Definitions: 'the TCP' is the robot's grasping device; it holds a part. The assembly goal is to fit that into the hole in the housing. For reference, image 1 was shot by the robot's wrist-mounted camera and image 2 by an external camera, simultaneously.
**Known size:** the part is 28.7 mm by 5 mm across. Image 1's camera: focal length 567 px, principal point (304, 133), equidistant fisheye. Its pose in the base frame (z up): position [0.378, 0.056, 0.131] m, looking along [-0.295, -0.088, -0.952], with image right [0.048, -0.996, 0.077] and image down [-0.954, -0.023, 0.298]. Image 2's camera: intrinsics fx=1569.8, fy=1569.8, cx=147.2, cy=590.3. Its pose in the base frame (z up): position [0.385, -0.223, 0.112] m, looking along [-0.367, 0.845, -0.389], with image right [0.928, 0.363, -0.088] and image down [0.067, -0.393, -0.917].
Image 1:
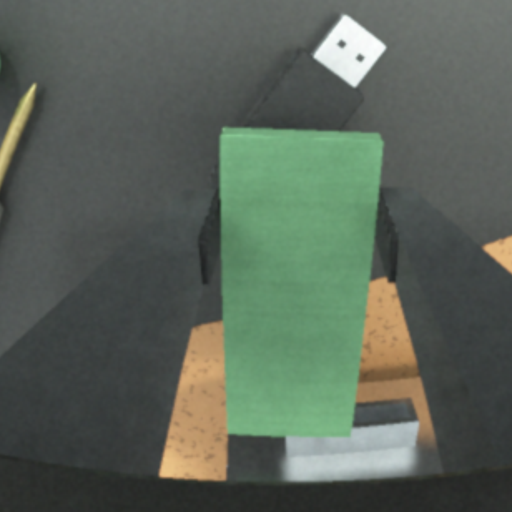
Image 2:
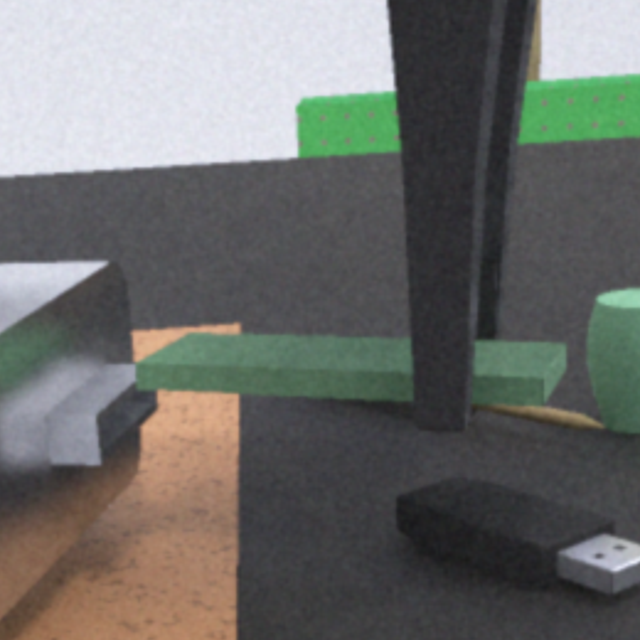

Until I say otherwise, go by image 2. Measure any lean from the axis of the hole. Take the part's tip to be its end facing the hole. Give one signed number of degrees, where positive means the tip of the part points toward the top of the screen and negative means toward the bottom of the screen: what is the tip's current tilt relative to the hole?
2
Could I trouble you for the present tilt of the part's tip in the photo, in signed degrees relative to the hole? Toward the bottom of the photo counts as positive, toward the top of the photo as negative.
-2°
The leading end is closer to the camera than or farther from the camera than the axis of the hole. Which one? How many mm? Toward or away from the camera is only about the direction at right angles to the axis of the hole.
13.5 mm farther
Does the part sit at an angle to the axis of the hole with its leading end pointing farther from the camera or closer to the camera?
Farther
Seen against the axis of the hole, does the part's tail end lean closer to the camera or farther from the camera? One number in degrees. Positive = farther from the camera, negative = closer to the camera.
-2
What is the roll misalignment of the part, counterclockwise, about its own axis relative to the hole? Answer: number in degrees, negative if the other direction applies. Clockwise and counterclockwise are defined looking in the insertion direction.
-4
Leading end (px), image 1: (289, 429)
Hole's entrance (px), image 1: (351, 415)
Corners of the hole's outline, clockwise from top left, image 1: (292, 412), (405, 402), (410, 417), (293, 426)
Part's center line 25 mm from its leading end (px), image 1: (292, 349)
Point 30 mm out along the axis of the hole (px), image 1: (356, 321)
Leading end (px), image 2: (163, 359)
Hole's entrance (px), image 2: (128, 412)
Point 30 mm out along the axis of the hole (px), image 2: (288, 413)
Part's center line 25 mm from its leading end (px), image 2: (290, 364)
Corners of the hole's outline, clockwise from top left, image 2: (100, 422), (152, 376), (154, 402), (103, 451)
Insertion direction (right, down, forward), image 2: [-0.95, -0.05, 0.32]
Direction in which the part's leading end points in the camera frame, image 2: [-0.93, -0.09, 0.36]
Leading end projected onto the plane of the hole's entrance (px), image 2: (152, 359)
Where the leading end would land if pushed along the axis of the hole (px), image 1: (289, 435)
